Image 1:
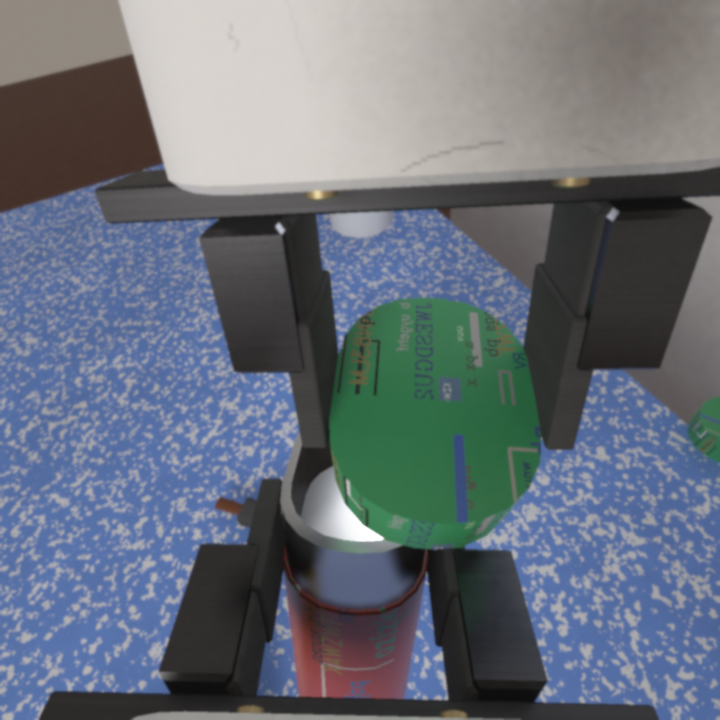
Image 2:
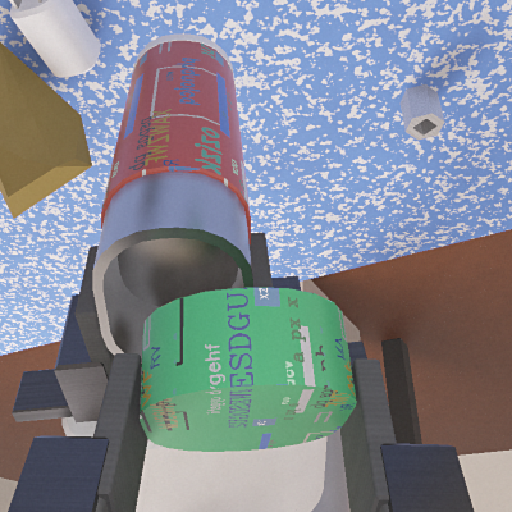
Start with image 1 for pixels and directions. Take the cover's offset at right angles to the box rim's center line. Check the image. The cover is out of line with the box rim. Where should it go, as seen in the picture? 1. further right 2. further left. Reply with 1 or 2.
2

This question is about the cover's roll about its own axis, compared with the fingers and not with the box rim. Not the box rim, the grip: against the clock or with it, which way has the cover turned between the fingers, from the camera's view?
with

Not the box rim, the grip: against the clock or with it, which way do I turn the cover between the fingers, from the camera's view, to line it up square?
against

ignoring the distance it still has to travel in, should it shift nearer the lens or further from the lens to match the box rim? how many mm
nearer the lens, 2 mm

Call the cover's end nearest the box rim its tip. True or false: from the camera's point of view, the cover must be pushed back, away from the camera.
False

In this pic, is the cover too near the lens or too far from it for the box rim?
Too far

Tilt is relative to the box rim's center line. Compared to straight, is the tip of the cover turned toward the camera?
No

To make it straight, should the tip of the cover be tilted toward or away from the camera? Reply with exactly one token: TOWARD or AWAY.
TOWARD
